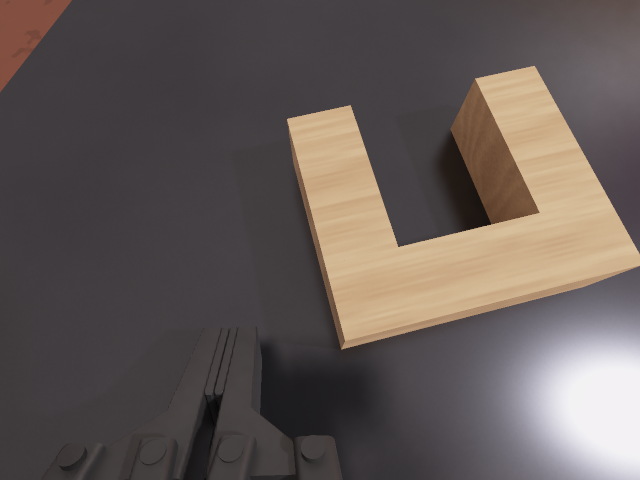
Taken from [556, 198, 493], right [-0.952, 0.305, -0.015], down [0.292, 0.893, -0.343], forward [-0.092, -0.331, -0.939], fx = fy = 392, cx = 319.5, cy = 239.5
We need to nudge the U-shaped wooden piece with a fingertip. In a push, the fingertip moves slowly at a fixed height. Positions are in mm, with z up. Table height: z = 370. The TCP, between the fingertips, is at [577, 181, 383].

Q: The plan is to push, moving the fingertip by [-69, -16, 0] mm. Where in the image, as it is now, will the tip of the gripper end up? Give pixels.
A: [443, 221]

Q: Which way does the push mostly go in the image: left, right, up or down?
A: right

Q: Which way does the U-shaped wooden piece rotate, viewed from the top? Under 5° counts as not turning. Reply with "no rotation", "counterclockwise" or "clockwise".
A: no rotation
